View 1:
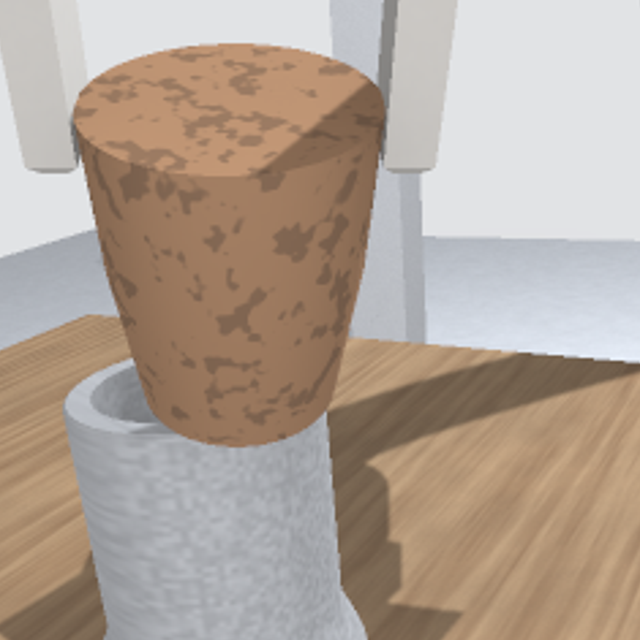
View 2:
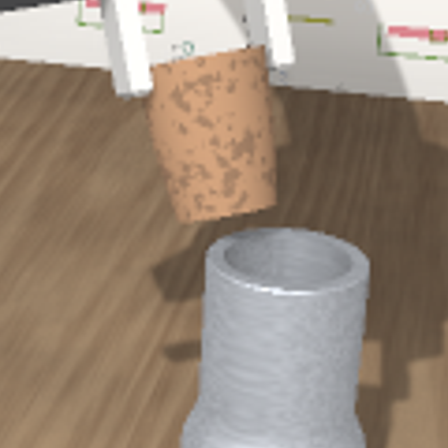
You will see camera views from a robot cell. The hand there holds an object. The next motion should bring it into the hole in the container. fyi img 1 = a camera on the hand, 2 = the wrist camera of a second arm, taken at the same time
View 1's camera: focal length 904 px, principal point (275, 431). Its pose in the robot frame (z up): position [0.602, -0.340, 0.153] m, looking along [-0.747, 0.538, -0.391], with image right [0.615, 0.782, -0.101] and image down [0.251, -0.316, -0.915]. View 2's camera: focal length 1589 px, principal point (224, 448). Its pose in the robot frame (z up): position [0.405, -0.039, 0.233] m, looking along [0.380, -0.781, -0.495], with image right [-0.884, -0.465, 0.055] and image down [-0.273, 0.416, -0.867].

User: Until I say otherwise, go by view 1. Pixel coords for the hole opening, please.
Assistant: (192, 383)
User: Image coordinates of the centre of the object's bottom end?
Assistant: (239, 380)
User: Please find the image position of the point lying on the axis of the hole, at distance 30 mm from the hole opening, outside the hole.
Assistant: (153, 114)
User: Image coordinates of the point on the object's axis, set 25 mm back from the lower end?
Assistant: (231, 147)
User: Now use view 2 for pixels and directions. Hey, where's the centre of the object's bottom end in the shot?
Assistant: (227, 211)
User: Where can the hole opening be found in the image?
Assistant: (288, 258)
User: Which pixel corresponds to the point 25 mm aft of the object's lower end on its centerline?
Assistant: (203, 78)
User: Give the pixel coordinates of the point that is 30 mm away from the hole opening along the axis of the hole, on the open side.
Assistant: (301, 100)
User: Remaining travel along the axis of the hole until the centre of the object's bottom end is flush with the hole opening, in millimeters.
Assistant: 4.7 mm
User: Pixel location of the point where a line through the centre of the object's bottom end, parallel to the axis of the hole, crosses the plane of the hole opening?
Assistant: (225, 234)
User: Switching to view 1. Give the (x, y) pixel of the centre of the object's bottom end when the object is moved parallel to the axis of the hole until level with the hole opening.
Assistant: (245, 422)
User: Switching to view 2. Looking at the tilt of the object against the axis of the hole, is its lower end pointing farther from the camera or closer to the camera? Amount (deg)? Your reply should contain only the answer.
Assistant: Closer, 16 deg
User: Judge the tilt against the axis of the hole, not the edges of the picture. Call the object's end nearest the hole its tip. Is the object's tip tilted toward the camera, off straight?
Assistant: Yes.
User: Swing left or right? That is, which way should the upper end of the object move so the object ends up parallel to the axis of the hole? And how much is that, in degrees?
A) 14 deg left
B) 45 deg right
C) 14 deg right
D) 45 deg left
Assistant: C
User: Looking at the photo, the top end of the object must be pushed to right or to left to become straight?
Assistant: right
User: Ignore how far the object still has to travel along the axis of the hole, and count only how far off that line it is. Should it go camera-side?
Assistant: Yes.
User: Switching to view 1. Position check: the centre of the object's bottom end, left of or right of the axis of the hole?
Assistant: Right
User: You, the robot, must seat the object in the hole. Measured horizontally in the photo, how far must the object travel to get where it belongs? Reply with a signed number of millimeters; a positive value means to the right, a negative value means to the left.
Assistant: -5.1 mm
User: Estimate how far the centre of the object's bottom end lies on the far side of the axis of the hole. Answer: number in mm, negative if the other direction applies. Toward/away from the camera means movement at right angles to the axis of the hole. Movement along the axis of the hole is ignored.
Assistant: -14.4
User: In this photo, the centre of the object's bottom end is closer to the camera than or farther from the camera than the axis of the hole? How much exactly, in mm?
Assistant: Closer, 14.4 mm
